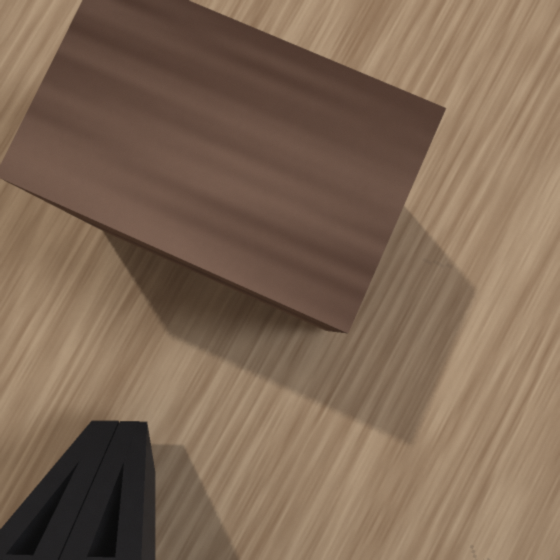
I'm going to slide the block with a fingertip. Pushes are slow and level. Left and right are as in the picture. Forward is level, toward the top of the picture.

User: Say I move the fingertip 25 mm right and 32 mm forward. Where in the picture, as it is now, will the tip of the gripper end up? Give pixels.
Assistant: (275, 253)

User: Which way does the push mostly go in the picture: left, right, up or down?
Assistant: up

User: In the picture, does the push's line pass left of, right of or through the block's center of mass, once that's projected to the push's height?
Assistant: Right of it

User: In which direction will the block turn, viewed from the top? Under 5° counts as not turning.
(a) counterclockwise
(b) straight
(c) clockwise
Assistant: a
